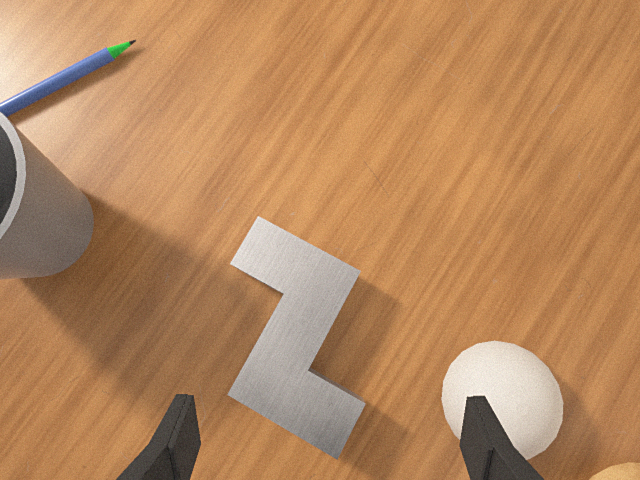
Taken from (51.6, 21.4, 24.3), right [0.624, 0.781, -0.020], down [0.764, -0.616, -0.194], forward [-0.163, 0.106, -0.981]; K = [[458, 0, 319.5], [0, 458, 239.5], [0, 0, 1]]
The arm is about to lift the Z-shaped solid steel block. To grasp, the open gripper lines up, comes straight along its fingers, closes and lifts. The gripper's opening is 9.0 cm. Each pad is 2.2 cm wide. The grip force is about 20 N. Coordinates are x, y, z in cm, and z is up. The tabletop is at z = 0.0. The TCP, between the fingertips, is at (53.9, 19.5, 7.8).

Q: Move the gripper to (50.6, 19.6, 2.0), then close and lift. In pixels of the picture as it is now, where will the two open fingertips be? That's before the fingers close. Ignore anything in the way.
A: (194, 338) and (382, 338)

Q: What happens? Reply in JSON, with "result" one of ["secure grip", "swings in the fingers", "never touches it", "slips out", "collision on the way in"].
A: {"result": "slips out"}
